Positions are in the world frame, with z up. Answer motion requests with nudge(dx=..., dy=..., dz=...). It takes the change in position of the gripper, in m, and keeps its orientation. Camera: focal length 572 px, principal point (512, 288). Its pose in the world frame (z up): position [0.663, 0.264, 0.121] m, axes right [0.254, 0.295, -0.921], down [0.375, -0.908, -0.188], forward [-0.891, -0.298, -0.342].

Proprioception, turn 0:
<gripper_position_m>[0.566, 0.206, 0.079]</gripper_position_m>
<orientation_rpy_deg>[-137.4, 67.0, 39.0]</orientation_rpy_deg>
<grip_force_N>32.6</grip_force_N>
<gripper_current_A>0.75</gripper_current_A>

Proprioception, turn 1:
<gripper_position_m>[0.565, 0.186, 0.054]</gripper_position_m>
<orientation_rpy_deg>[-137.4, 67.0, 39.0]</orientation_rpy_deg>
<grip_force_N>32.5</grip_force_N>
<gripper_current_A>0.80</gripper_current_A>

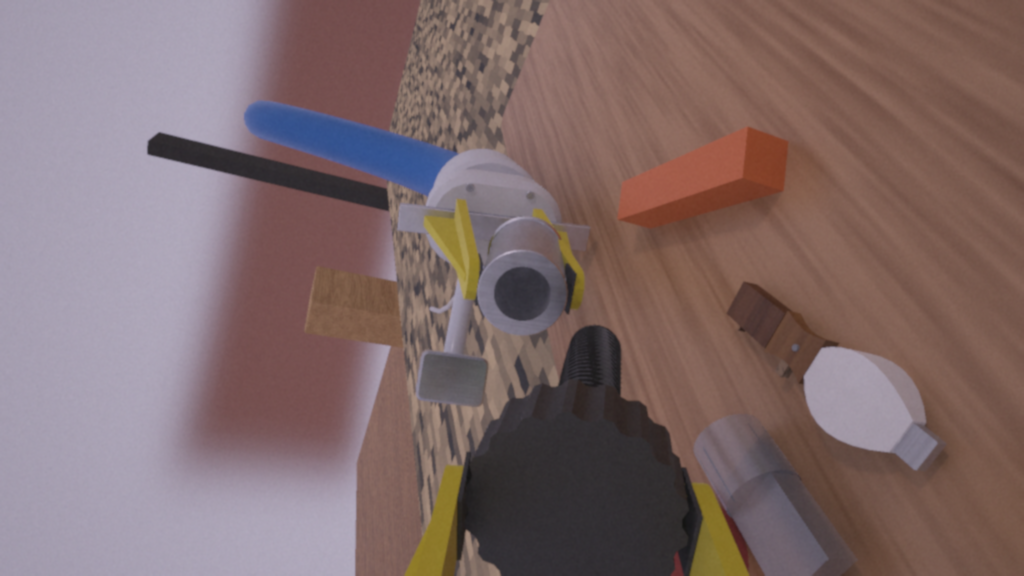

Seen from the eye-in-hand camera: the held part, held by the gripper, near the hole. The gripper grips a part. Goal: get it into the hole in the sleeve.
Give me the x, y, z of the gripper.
[0.565, 0.186, 0.054]

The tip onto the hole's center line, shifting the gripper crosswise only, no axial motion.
nudge(dx=-0.010, dy=0.012, dz=0.031)

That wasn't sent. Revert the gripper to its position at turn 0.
nudge(dx=0.001, dy=0.020, dz=0.025)
